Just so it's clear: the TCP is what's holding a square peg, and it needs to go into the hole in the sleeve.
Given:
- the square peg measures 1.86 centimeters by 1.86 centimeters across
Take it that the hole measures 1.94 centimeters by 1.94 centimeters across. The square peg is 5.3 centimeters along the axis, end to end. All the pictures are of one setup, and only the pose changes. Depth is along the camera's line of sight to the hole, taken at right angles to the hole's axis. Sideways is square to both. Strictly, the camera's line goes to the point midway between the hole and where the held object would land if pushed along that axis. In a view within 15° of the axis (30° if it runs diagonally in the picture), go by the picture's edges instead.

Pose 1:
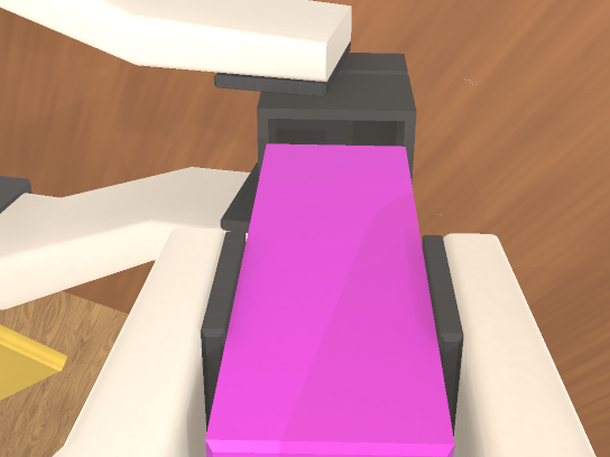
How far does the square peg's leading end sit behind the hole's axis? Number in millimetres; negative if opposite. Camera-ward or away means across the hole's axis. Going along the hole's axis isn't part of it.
0.0
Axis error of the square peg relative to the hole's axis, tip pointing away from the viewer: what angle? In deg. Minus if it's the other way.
0
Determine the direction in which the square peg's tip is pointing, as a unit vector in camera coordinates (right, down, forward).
[0.01, -0.40, 0.92]

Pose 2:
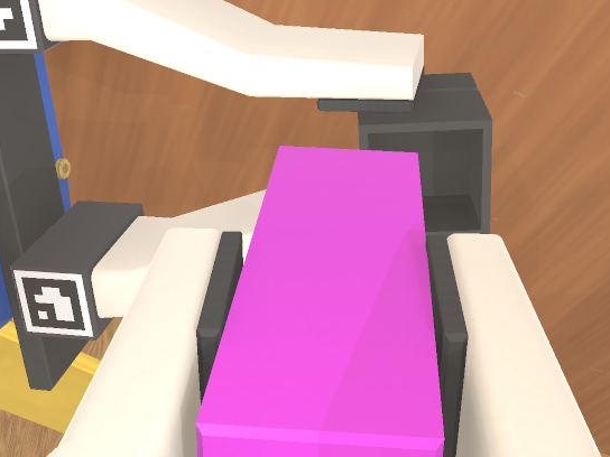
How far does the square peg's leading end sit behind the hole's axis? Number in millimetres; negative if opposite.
-10.5
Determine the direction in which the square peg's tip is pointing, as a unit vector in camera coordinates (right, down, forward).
[0.05, -0.37, 0.93]

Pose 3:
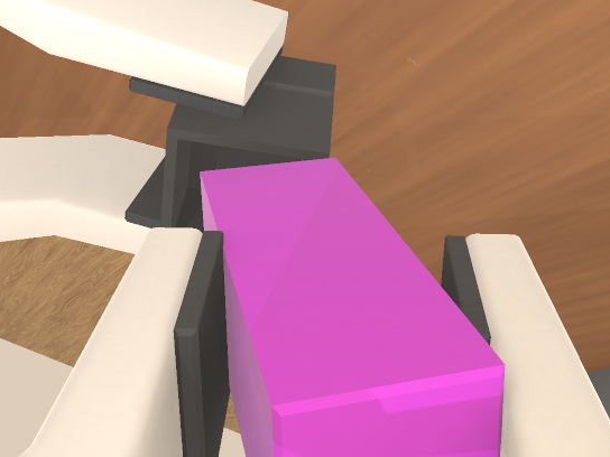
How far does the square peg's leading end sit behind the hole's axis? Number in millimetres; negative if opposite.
-1.3
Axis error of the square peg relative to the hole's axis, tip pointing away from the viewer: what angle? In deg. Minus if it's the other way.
20
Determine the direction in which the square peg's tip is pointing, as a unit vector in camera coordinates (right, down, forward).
[-0.26, -0.27, 0.93]

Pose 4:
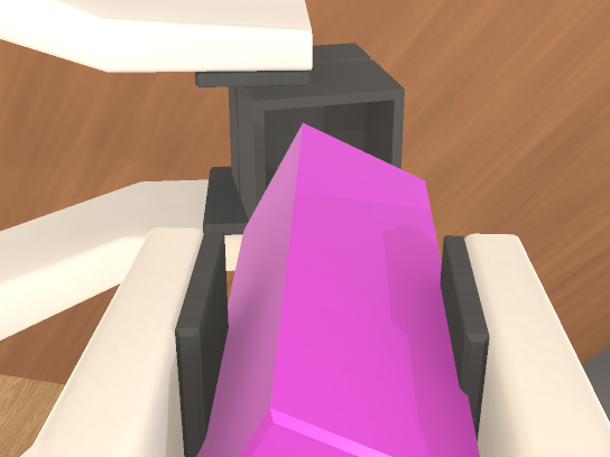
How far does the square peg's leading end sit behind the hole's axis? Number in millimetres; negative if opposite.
0.4
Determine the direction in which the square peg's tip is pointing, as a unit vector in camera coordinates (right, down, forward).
[0.01, -0.40, 0.92]
